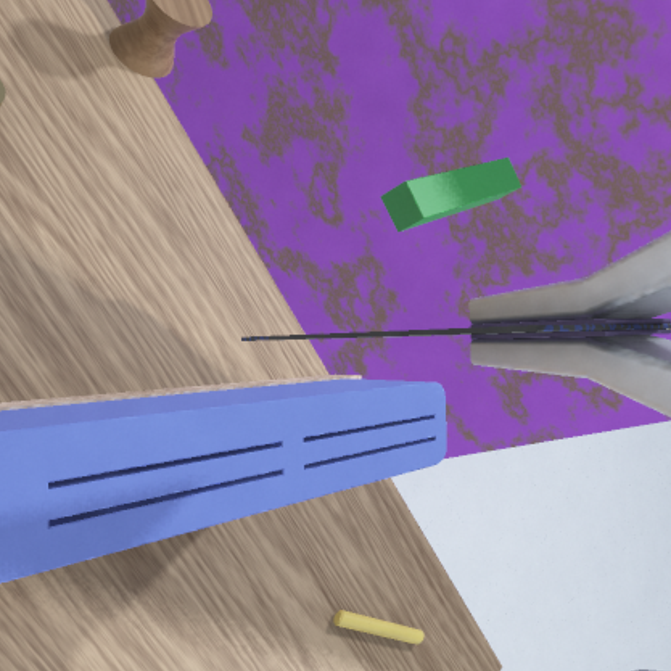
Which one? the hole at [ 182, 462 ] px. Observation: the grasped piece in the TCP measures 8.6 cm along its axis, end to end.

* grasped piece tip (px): [351, 336]
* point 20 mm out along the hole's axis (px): [215, 470]
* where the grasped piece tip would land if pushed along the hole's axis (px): [264, 339]
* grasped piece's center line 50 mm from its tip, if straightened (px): [492, 331]
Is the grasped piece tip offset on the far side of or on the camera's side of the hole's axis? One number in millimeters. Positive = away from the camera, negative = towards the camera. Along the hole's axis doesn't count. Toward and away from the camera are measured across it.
15.5
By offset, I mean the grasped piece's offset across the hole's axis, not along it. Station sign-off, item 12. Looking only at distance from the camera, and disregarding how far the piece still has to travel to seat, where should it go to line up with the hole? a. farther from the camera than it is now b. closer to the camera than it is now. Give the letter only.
b
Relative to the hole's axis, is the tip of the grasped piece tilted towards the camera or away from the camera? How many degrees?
away, 1°
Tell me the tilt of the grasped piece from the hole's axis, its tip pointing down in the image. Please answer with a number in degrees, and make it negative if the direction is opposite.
0
